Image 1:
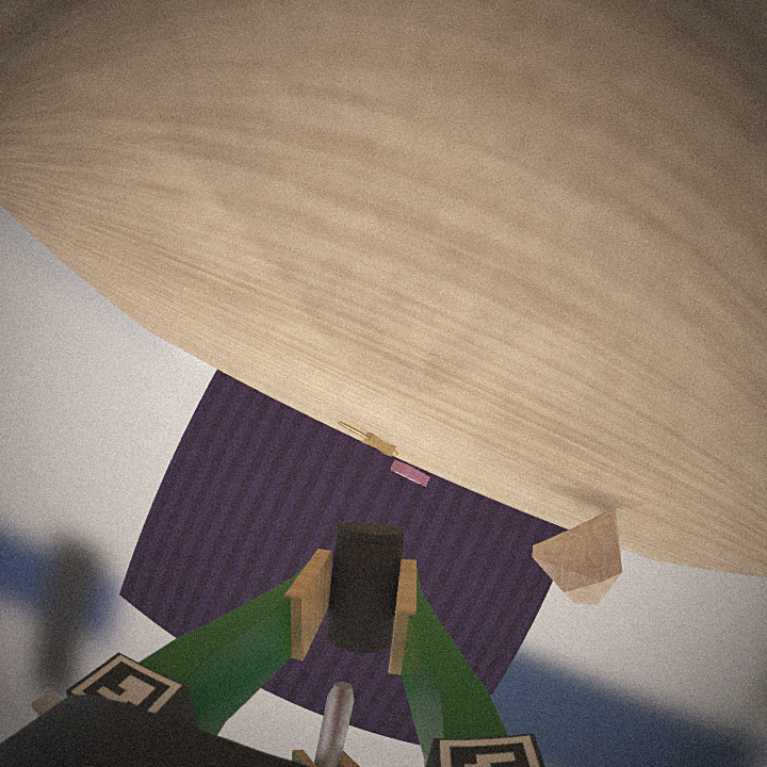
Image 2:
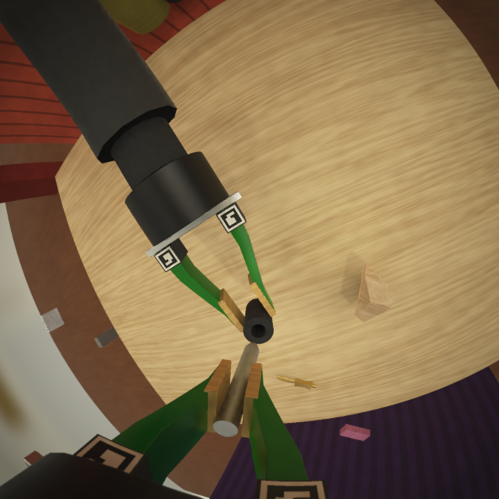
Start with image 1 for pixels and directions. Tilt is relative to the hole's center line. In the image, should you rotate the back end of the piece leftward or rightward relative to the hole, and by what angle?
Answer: Rightward, 4°
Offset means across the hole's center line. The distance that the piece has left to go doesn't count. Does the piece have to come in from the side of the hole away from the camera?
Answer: No
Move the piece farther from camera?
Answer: Yes
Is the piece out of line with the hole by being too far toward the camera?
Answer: Yes
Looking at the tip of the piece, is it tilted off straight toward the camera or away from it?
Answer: Away
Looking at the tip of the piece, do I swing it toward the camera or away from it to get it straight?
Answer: Toward
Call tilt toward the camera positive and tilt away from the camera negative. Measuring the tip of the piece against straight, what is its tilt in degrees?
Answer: -7°
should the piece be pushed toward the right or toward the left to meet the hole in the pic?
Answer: toward the right
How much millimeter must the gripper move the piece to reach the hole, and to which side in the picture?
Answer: 3.8 mm to the right
